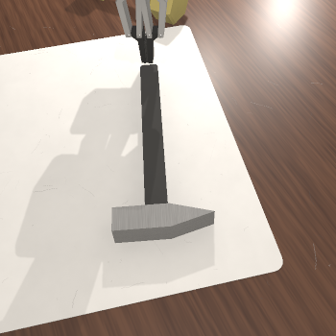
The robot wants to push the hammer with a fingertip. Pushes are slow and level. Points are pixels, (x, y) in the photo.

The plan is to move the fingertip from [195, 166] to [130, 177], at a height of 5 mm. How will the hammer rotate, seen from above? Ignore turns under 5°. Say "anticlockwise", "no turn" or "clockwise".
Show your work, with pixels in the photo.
In the photo, it goes mostly left.
The center of mass is at [153, 209]. Projected to the push's height, it's at [154, 213].
The push's line passes above the center of mass.
Pushing left, above the center of mass, turns it counterclockwise.
Answer: anticlockwise
